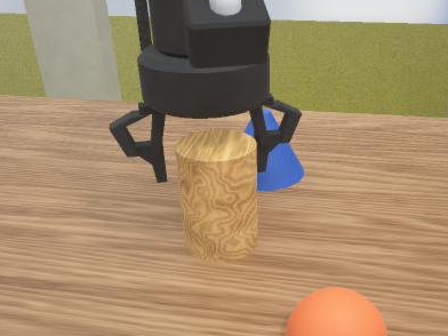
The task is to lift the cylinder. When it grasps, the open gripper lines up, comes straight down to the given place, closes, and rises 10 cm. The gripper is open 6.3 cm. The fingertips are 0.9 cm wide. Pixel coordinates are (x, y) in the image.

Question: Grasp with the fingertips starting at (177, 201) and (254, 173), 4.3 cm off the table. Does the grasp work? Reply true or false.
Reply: true
